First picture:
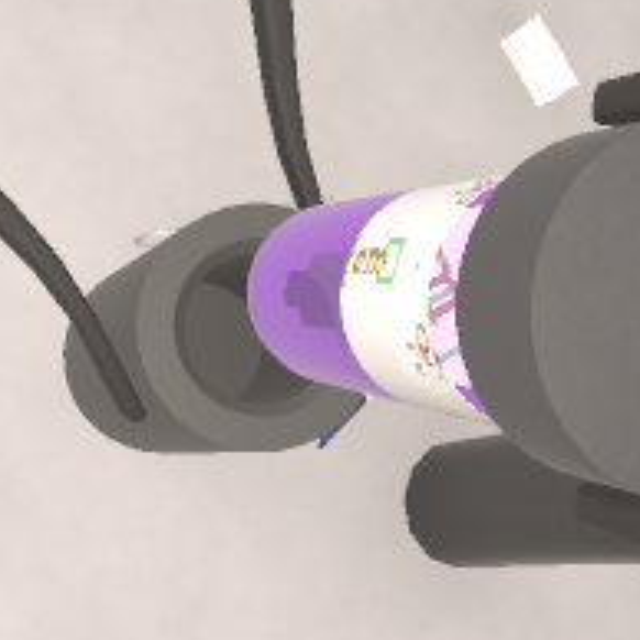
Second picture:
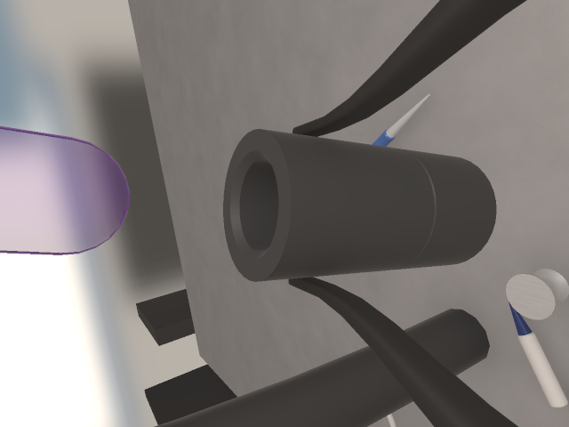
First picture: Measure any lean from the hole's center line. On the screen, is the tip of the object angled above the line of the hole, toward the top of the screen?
Yes
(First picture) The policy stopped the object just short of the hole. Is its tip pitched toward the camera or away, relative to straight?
Its tip is pitched away from the camera.
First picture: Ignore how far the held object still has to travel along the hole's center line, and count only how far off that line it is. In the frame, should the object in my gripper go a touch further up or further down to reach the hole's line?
down
